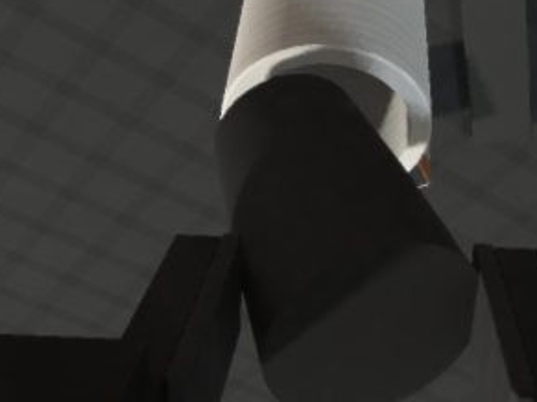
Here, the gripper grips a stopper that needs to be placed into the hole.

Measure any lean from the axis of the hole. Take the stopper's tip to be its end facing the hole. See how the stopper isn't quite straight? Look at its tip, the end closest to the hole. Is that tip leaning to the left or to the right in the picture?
Left
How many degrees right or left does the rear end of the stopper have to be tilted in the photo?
19° left.
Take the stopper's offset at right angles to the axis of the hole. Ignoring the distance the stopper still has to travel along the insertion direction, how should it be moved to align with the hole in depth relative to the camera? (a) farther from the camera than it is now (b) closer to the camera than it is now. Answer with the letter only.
a
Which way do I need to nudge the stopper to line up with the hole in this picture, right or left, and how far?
Right, 5.1 mm
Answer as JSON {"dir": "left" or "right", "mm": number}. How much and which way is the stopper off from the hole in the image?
{"dir": "left", "mm": 5.1}
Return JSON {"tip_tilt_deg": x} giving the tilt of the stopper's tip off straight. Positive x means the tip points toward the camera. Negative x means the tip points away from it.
{"tip_tilt_deg": -10}
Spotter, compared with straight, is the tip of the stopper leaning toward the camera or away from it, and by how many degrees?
Away from the camera, 10°
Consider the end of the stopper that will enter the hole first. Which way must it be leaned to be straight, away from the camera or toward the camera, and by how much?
Toward the camera, 10°
